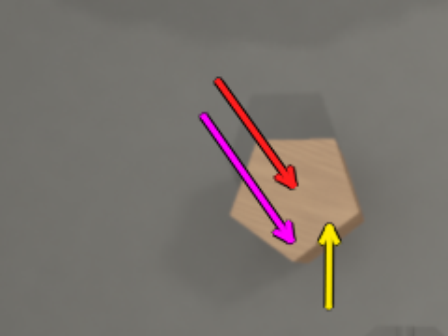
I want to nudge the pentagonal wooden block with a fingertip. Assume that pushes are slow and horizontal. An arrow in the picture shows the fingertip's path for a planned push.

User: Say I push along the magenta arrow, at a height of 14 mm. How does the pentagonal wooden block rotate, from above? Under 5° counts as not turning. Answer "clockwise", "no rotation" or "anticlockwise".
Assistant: anticlockwise
